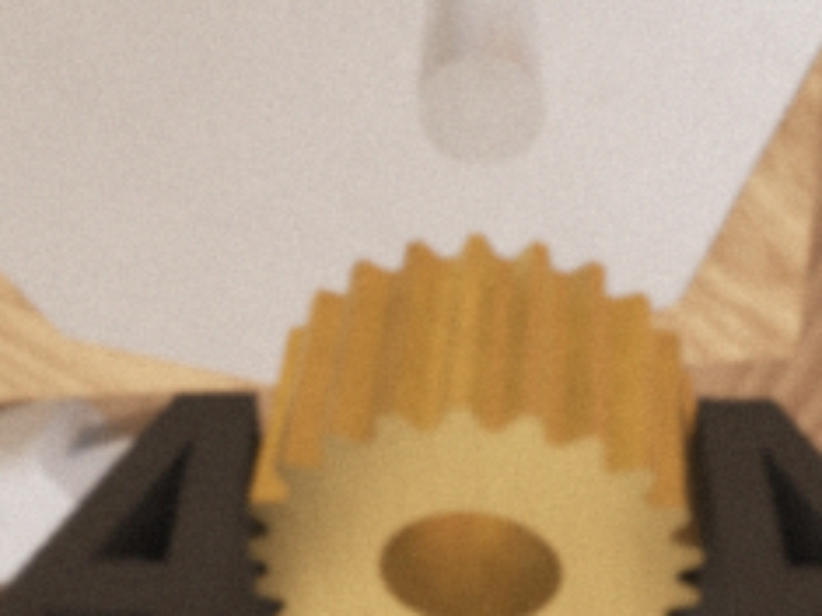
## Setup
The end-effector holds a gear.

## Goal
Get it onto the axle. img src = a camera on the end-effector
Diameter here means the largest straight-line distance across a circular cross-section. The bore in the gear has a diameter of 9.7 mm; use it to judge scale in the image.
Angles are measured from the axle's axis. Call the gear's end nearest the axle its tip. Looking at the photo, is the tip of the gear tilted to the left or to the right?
To the right.
